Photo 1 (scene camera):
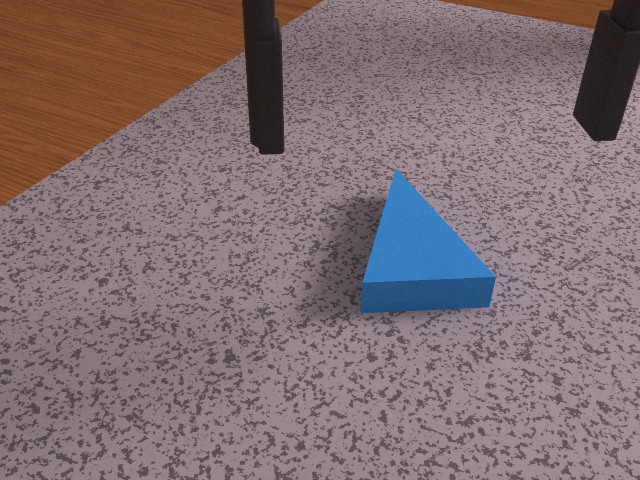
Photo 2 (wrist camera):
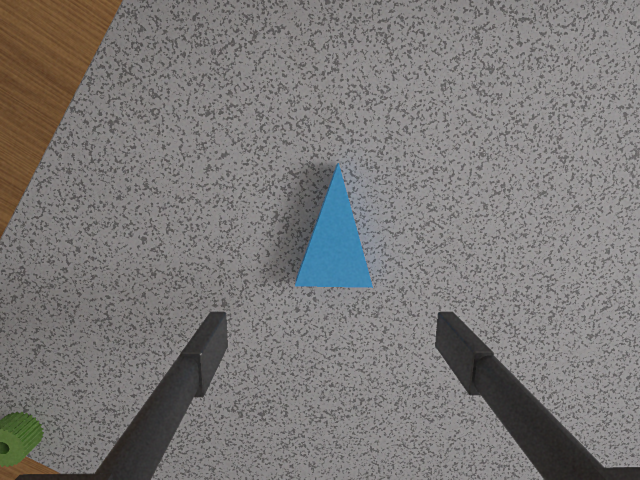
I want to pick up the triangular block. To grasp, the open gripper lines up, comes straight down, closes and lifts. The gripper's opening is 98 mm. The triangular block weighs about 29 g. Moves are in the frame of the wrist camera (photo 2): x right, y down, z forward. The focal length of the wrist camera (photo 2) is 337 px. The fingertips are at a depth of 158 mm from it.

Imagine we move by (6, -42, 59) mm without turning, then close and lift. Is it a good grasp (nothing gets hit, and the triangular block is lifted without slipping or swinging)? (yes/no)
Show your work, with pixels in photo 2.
Open fingertips: (262, 240) and (414, 241)
Their height above the table: 12 mm
Way in: clear.
The fingers overlap it by 4 mm from their tips.
Width at the pads: 36 mm
Once gripped, the pads press on it about 20° from head-on.
Weight: about 29 g
Center of mass: (334, 245), 3 mm horizontally from the middle of where it's gripped
The pads can hold that.
Answer: yes

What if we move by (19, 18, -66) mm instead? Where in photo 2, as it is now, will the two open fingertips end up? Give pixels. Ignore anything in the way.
(231, 462) and (586, 458)

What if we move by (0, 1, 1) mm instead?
(228, 330) and (435, 329)

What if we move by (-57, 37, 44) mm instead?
(152, 372) and (316, 371)

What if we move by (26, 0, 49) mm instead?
(291, 308) and (450, 308)
